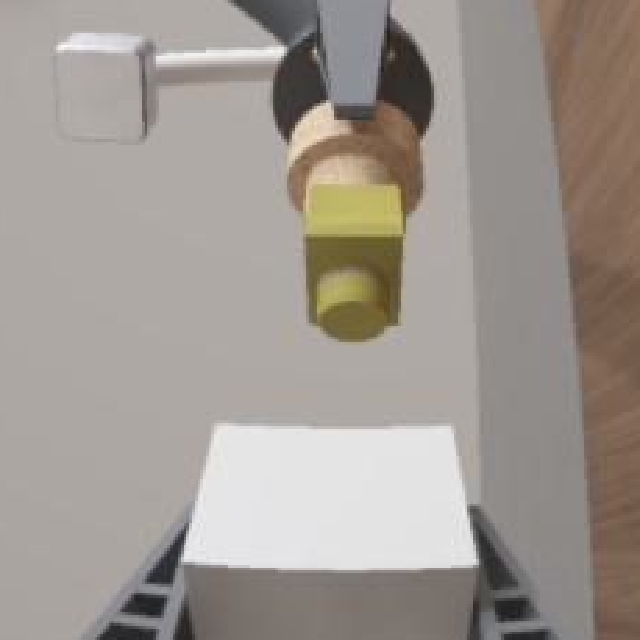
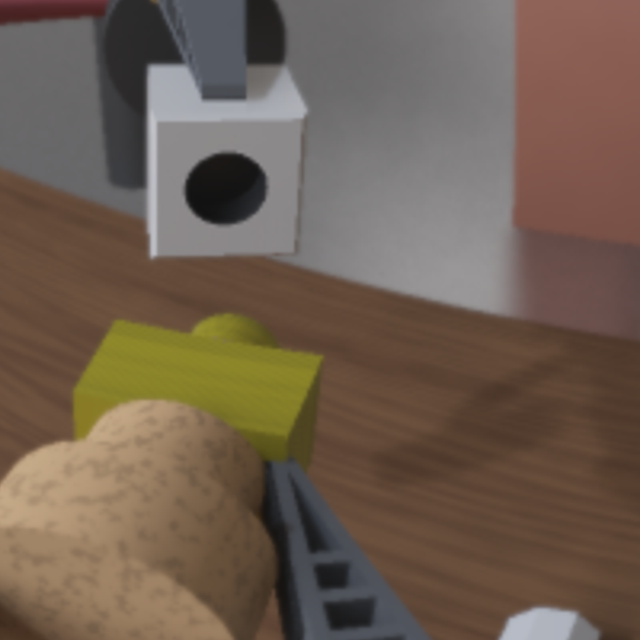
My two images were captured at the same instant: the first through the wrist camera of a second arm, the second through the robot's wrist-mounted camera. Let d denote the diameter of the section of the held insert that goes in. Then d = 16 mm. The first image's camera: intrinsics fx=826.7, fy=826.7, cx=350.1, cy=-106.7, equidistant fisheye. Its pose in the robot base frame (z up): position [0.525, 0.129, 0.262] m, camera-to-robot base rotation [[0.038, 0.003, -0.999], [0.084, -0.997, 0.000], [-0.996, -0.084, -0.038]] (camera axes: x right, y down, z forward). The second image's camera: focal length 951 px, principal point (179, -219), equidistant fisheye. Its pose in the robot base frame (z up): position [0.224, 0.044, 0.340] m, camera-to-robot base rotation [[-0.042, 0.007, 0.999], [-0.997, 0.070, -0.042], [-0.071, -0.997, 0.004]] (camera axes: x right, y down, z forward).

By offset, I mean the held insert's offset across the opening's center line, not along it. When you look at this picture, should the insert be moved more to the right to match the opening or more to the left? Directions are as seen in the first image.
left
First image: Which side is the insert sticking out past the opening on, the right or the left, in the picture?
right
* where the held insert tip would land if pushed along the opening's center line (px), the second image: (210, 203)
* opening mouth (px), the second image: (226, 189)
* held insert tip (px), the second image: (236, 350)
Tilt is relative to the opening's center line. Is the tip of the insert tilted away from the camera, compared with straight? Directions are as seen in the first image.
Yes
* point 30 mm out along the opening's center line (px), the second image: (240, 257)
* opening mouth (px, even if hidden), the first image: (333, 497)
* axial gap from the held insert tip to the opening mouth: 56 mm
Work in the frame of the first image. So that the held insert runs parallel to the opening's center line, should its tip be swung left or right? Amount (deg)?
right, 0.5 degrees
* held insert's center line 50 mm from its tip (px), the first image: (355, 179)
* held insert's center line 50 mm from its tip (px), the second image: (126, 559)
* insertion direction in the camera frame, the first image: [0.00, 0.00, -1.00]
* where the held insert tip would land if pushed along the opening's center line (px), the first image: (354, 483)
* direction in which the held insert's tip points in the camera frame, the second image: [0.32, -0.04, 0.95]
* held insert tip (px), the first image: (353, 322)
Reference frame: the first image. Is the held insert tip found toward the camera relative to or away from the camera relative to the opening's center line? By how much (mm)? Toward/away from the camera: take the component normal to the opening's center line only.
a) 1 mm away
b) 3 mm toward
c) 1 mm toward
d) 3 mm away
b
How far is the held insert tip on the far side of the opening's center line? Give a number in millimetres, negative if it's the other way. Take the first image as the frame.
-3
